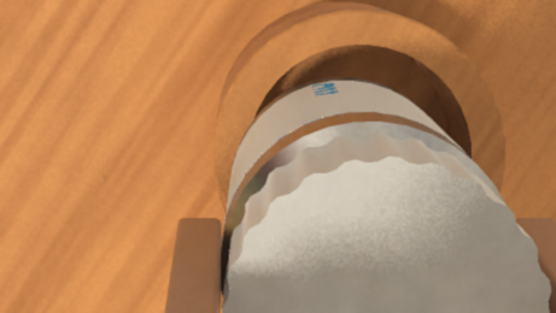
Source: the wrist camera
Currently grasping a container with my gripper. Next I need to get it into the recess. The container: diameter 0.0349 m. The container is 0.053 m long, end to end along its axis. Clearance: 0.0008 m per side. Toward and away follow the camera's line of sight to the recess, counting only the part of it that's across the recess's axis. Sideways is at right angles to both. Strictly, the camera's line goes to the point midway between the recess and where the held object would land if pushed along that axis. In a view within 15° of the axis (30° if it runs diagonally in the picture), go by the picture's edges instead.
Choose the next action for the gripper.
Move the container 5 mm to the right and 2 mm toward the viewer. Then slide it straight in.

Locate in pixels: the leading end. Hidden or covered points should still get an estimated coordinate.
(340, 183)

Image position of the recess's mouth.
(359, 156)

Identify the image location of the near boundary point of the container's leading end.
(295, 98)

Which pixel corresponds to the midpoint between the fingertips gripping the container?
(364, 253)

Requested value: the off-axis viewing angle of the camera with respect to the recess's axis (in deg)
14.7 degrees

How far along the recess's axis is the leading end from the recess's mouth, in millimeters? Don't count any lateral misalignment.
Can't tell exactly from nearly end-on: about 0 to 6 mm. A side view would settle it.

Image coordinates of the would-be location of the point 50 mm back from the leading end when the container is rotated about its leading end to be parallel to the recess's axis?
(395, 306)

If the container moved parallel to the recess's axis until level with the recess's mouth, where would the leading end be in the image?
(338, 179)

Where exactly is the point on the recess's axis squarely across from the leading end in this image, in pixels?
(361, 159)
